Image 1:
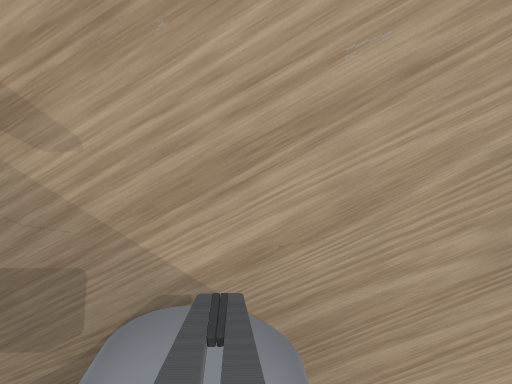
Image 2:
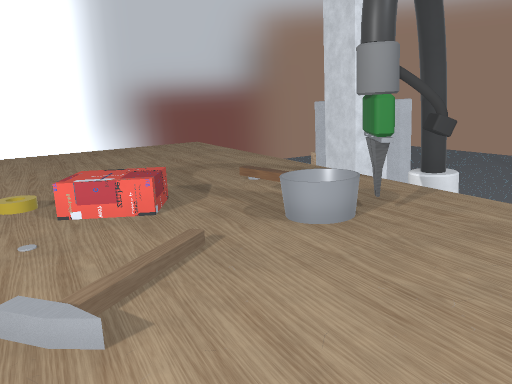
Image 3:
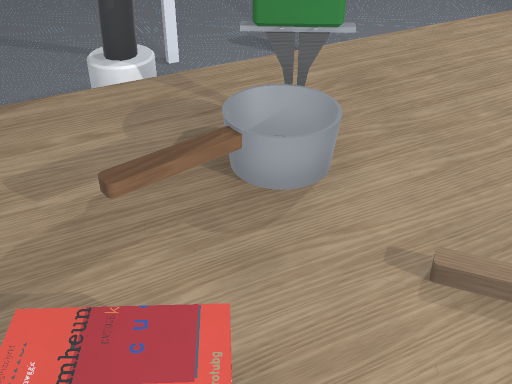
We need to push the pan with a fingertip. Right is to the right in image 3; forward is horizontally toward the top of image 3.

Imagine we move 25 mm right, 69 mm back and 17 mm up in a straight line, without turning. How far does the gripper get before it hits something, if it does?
About 22 mm
